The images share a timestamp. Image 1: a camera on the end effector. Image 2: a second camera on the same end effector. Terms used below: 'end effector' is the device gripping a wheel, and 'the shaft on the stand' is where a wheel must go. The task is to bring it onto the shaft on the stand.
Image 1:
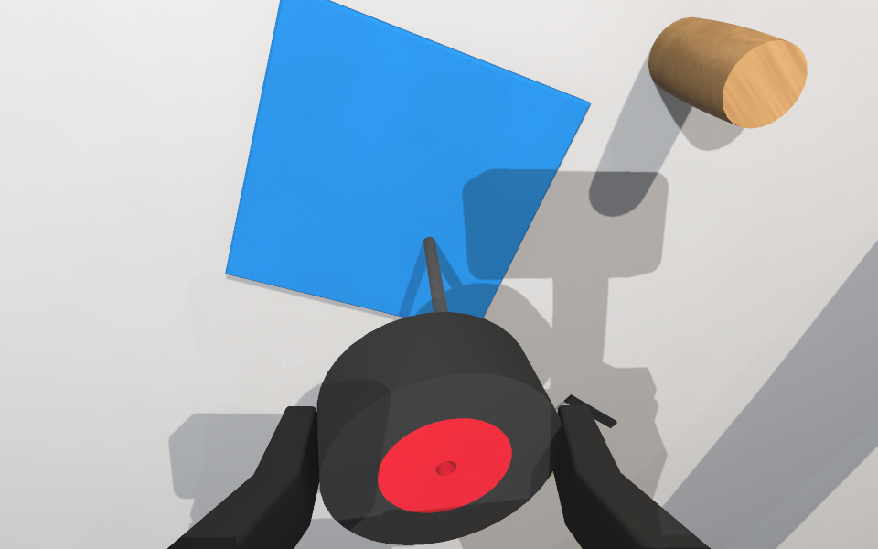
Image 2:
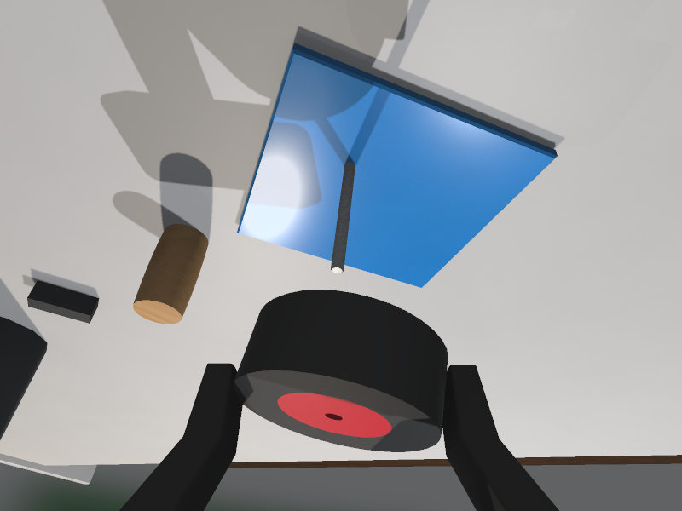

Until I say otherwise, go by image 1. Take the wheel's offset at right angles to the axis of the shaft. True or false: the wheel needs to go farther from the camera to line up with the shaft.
False

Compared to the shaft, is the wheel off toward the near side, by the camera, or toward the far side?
Toward the far side, 2.1 mm.

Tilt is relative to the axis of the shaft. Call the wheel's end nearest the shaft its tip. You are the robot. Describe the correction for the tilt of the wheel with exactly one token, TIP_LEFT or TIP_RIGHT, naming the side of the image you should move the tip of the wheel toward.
TIP_RIGHT

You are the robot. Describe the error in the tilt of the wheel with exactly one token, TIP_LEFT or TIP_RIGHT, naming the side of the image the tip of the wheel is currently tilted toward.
TIP_LEFT

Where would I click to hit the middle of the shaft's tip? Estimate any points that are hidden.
[442, 323]

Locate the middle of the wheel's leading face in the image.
[426, 398]

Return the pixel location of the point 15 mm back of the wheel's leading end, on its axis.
[442, 453]

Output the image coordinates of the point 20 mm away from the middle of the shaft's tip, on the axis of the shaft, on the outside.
[451, 379]

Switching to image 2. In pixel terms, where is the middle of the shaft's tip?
[337, 270]

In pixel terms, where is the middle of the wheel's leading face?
[351, 341]

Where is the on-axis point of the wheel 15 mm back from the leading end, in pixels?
[337, 401]

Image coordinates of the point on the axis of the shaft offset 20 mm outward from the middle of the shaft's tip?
[329, 335]

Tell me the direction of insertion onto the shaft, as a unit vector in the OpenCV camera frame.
[0.10, -0.80, 0.60]

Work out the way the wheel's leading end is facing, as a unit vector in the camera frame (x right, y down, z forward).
[0.22, -0.78, 0.58]

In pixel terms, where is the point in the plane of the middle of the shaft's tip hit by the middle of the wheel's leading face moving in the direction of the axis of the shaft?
[357, 266]

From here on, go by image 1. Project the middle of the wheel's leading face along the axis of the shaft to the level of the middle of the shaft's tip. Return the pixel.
[420, 333]
